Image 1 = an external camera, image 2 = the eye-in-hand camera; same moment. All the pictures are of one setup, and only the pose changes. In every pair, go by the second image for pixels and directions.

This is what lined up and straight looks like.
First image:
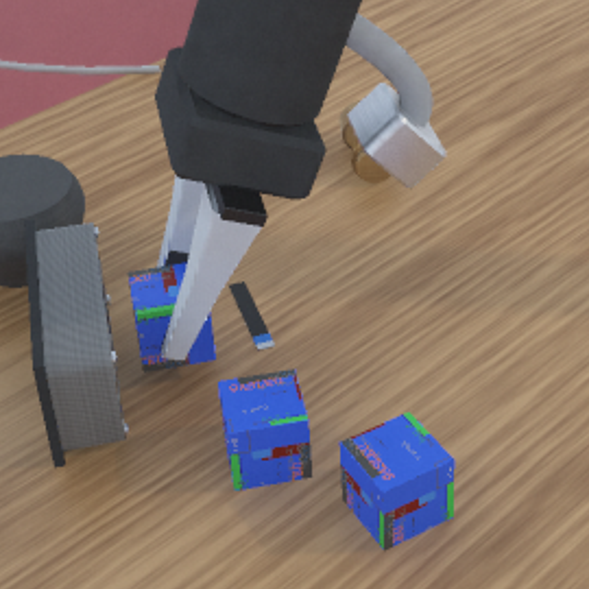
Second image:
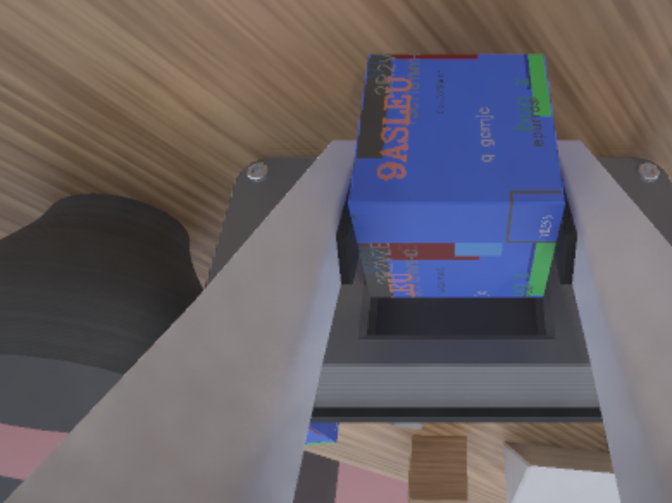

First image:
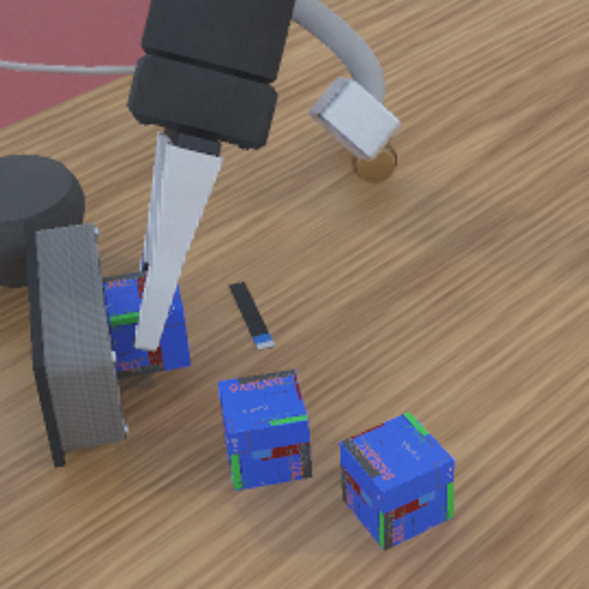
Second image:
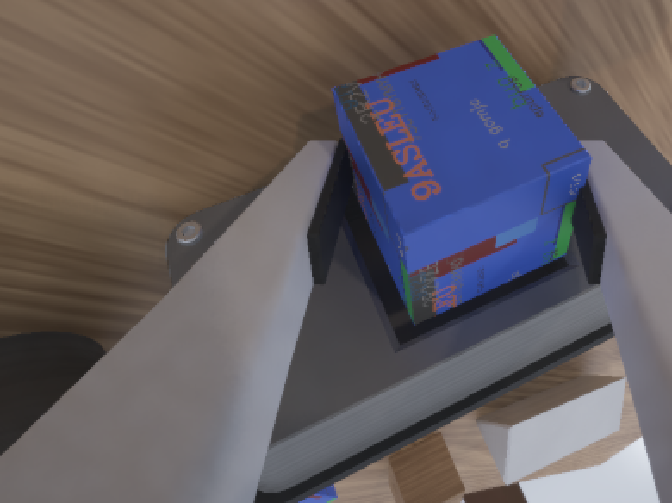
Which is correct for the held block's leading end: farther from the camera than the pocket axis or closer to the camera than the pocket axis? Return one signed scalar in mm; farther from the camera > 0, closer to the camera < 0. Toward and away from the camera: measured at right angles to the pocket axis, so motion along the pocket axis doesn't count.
0.4
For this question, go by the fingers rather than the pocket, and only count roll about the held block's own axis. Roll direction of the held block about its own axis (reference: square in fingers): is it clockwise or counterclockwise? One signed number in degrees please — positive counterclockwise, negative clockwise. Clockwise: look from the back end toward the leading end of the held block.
26
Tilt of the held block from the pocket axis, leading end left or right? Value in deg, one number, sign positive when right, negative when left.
0
